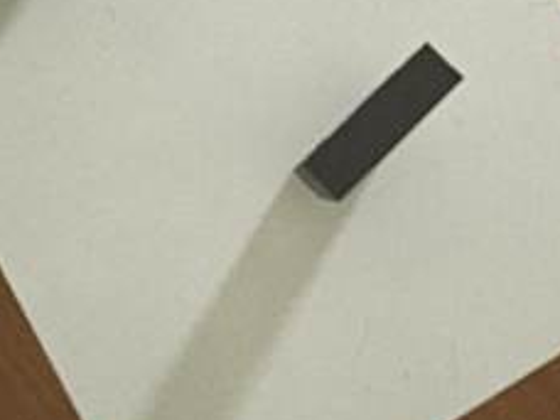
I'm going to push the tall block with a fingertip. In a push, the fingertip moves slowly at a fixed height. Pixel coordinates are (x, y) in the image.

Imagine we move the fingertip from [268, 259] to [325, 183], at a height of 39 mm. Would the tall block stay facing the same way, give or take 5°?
Yes
